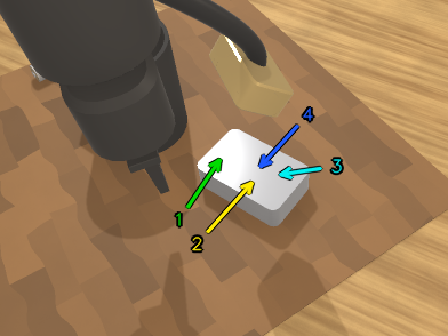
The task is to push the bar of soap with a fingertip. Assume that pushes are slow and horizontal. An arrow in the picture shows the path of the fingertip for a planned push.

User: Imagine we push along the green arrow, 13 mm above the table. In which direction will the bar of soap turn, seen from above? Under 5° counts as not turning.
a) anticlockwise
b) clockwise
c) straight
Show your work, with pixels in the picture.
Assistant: The push goes from [188, 206] to [219, 160].
In the picture, it goes mostly up.
The center of mass is at [253, 176].
The push's line passes left of the center of mass.
Pushing up, left of the center of mass, turns it clockwise.
Answer: b
